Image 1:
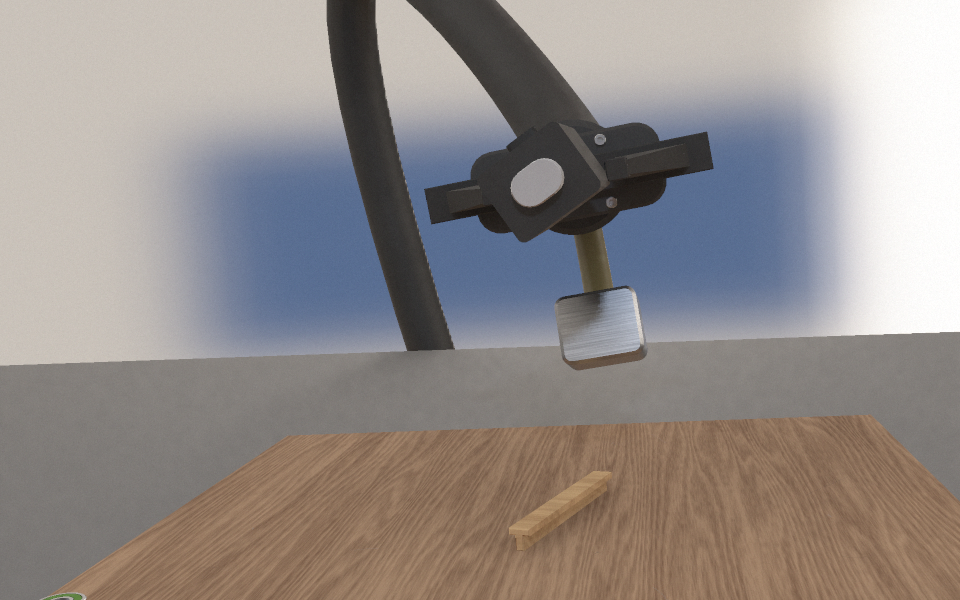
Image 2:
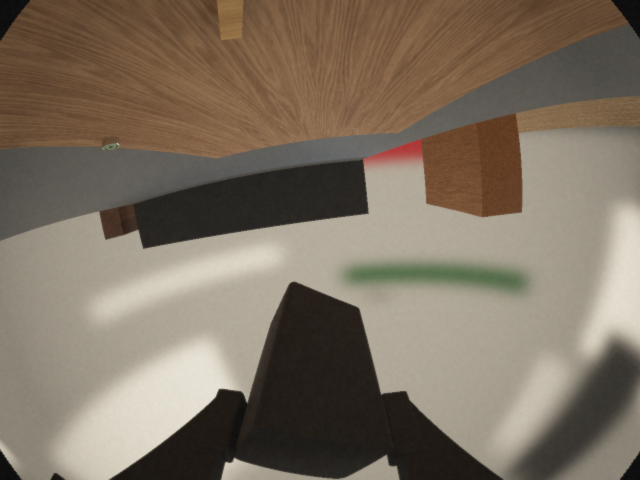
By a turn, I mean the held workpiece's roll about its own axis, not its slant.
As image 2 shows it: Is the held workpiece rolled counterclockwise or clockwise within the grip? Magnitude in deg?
clockwise, 25°
